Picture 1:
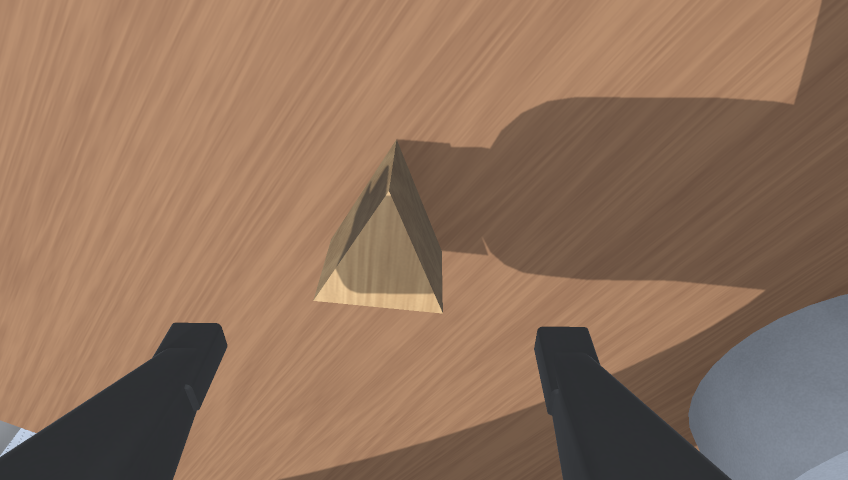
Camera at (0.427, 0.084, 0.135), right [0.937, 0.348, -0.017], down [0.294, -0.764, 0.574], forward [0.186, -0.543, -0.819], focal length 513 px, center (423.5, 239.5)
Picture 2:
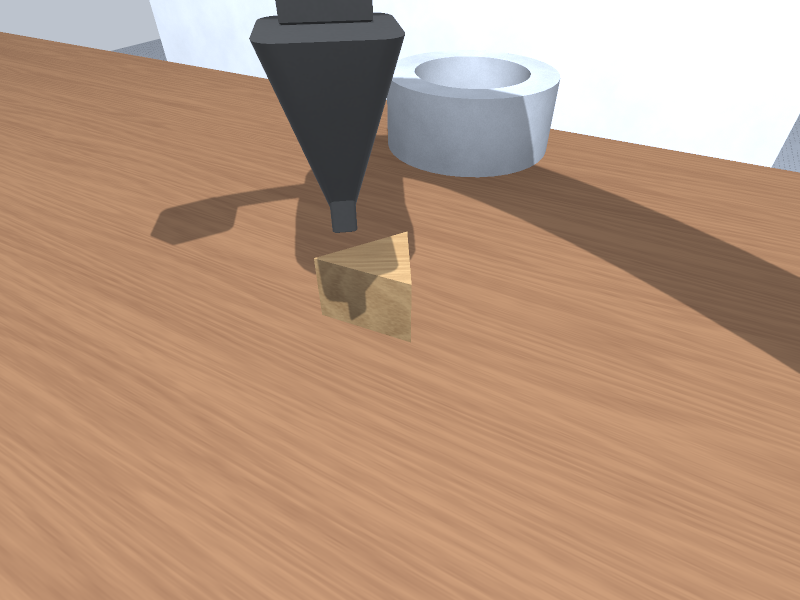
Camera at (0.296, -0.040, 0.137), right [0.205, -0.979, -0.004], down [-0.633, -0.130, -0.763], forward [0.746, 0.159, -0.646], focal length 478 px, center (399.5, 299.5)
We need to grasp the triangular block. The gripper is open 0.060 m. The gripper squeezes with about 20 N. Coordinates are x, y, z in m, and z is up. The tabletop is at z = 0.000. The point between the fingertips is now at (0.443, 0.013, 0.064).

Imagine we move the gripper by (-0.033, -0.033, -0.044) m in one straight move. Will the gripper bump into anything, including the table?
Yes

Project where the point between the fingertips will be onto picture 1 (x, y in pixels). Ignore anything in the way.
(247, 269)
